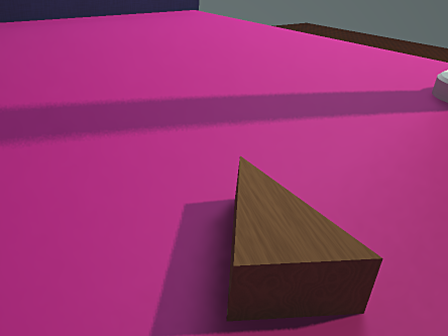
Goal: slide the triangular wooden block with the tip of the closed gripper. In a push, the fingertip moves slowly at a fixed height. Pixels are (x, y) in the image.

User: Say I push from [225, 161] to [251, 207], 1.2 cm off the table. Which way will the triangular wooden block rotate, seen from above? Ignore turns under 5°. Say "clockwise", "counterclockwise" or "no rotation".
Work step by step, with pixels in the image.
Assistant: In the image, it goes mostly down.
The center of mass is at [274, 242]. Projected to the push's height, it's at [273, 246].
The push's line passes through the center of mass.
Pushing down, through the center of mass, slides it with almost no turn.
Answer: no rotation
